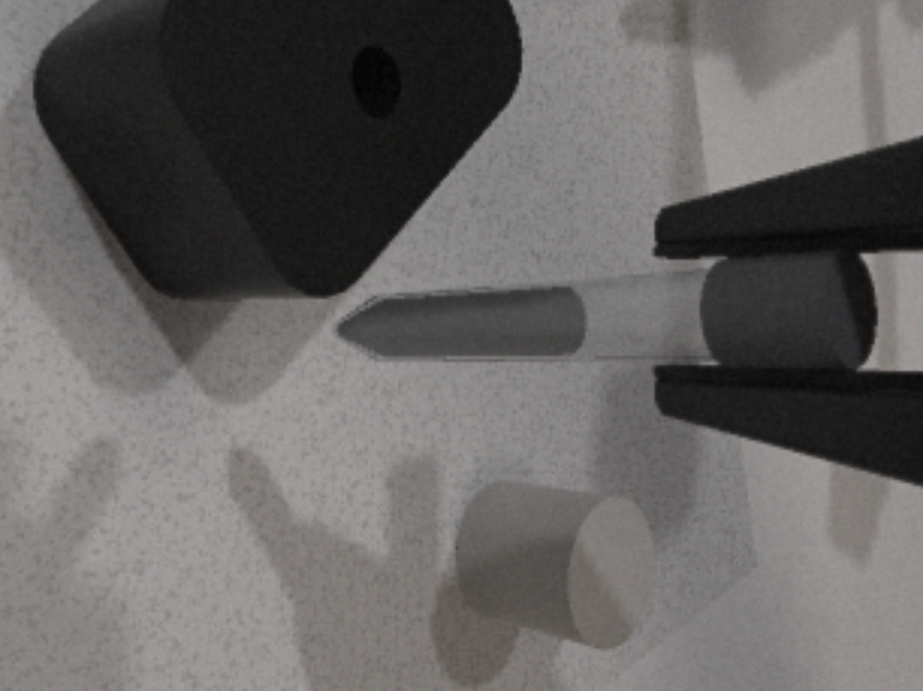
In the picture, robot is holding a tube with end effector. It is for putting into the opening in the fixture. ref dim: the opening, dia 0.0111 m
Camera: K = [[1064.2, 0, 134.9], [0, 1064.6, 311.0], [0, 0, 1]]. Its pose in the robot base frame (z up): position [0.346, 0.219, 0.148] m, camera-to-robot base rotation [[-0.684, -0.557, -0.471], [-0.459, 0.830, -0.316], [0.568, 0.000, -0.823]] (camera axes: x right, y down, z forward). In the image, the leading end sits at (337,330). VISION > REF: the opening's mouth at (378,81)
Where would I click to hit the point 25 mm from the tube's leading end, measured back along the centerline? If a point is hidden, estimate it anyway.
(485,324)
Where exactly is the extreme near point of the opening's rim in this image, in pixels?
(353,82)
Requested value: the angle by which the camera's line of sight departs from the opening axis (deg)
49
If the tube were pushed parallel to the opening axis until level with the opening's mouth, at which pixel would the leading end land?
(307,329)
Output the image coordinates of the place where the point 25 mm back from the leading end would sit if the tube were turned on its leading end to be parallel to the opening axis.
(485,333)
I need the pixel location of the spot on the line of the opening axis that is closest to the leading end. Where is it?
(409,74)
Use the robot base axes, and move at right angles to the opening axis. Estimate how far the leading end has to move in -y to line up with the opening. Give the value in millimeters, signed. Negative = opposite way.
40.1
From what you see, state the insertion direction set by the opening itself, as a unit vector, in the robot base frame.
[0.00, 0.00, -1.00]
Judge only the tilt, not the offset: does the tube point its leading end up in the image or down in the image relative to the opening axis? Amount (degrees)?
3 degrees down
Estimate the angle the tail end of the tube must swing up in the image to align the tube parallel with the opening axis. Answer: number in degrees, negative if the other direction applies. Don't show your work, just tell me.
-3
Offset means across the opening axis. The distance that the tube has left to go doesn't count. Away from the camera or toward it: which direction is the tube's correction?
Away from the camera.
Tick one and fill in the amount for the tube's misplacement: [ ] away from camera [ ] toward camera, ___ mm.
Toward camera, 20.2 mm
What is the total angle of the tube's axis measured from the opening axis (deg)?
3
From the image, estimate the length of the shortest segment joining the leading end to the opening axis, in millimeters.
41.1
